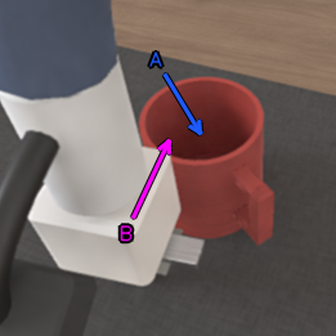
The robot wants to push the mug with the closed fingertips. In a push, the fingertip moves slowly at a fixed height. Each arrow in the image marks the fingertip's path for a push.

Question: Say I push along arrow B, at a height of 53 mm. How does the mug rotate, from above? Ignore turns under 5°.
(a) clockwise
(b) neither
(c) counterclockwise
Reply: a
